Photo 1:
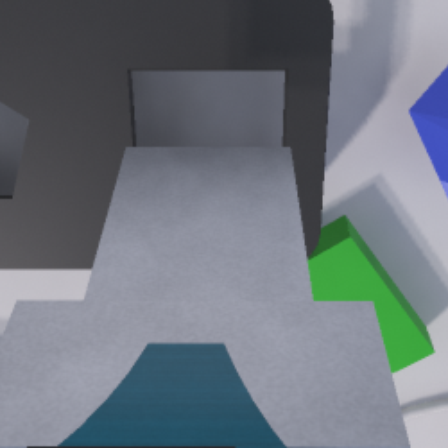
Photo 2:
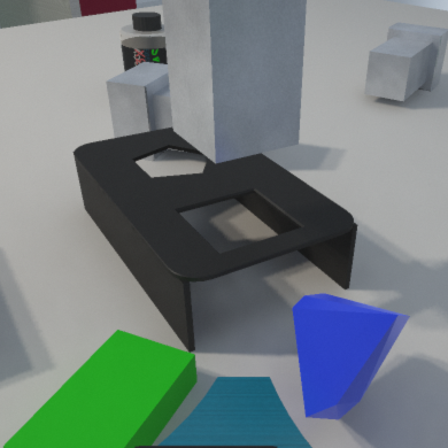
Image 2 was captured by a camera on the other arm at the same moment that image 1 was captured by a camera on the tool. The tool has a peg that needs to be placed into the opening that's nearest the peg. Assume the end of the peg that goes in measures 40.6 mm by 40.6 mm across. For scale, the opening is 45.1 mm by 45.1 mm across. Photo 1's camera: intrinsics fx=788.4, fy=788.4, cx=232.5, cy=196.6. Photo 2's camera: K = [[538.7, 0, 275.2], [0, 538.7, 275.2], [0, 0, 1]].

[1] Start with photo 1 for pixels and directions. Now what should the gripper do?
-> Shift the peg 0.2 cm towards the camera. Then push it straight in.
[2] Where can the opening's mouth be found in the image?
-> [209, 142]
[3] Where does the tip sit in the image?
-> [209, 217]
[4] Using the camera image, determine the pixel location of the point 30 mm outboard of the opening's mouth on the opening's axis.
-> [206, 189]
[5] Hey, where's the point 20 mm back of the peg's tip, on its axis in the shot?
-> [207, 260]
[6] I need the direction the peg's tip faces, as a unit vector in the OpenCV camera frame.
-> [0.00, -0.48, 0.87]
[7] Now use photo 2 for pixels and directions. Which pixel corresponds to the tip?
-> [234, 137]
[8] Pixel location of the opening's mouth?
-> [238, 217]
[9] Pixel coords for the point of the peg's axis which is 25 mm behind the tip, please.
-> [233, 79]
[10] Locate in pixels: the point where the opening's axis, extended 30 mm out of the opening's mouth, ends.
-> [237, 160]
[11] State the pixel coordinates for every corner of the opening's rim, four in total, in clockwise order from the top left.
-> [176, 209], [253, 188], [302, 226], [219, 252]
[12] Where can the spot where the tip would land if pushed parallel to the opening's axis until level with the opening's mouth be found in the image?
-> [236, 219]
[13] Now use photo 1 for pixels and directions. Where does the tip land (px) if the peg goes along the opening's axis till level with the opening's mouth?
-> [213, 148]
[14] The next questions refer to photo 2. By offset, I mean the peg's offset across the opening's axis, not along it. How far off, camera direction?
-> 2 mm too close to the camera.
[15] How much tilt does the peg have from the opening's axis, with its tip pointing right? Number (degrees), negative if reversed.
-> 0
